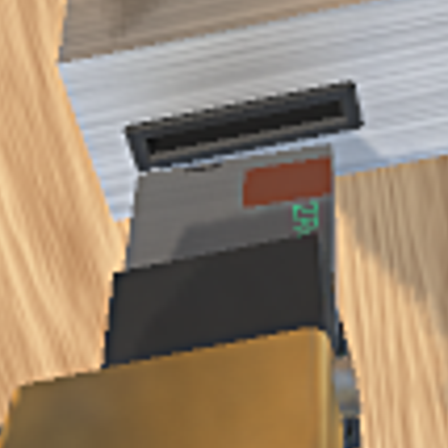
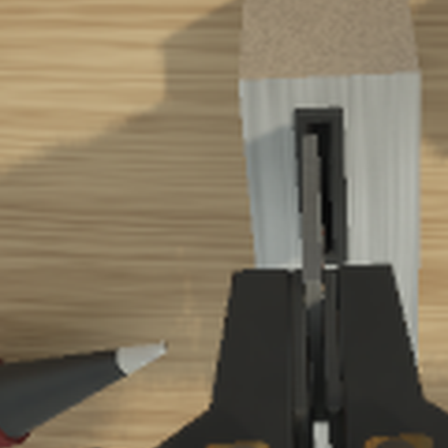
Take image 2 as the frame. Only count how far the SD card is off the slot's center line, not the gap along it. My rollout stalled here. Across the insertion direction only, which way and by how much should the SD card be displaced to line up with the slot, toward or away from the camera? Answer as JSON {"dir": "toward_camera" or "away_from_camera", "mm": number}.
{"dir": "away_from_camera", "mm": 1}
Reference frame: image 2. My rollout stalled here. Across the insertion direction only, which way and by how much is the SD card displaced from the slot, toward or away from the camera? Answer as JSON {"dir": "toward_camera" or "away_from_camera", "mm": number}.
{"dir": "toward_camera", "mm": 1}
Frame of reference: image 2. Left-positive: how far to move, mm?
-1 mm
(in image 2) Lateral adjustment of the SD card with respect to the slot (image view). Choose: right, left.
Right
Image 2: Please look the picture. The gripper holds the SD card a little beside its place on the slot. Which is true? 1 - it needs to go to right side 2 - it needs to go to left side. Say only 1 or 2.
1
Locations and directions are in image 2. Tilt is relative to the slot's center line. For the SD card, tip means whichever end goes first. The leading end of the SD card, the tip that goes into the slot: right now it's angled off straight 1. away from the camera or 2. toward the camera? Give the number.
1
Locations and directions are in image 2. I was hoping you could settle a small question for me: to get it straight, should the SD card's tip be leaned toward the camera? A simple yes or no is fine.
Yes
